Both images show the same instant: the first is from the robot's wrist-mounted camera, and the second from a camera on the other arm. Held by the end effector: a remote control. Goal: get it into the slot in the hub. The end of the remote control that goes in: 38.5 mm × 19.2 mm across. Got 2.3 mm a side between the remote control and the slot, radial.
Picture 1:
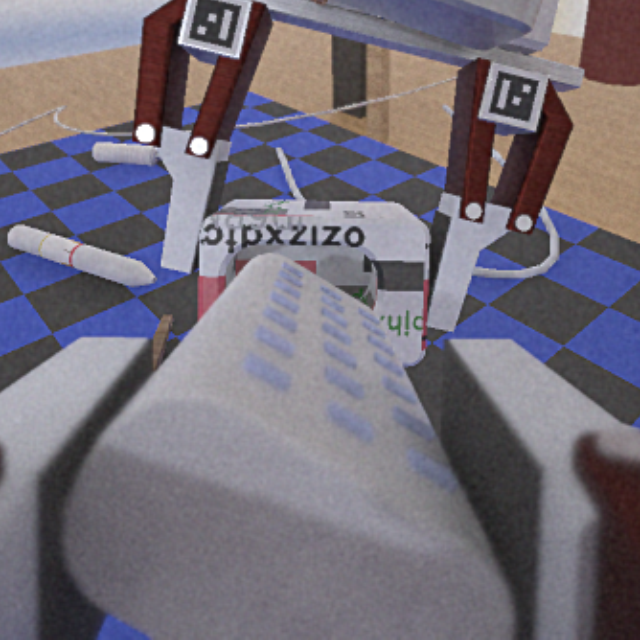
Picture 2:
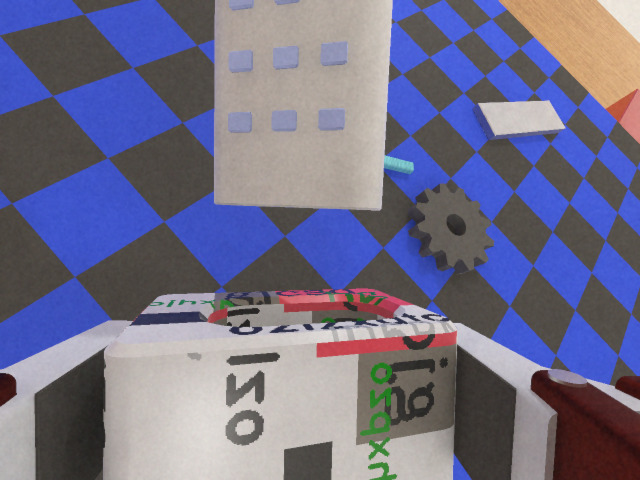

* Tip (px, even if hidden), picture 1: [307, 316]
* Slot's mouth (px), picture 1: [301, 288]
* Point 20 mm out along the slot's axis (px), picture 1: [298, 307]
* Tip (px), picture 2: [297, 207]
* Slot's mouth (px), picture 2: [305, 307]
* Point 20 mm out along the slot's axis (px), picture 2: [307, 221]
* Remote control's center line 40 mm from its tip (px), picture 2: [302, 26]
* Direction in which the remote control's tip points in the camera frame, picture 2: [-0.04, 0.99, 0.09]
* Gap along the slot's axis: 23.1 mm
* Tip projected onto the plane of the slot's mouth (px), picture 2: [295, 306]
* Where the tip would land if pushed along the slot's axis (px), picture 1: [309, 292]
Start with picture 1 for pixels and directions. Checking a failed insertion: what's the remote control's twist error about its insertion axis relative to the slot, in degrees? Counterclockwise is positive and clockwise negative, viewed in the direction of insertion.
-30°
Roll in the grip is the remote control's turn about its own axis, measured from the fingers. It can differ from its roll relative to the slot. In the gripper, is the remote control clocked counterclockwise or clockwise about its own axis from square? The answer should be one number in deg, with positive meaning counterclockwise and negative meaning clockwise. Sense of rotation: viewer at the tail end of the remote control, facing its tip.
-30
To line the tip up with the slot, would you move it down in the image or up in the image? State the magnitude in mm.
Up, 1.2 mm
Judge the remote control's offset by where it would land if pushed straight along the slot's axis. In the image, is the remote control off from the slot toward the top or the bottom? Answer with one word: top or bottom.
bottom
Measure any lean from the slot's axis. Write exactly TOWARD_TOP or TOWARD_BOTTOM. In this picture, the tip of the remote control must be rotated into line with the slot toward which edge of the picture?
TOWARD_TOP
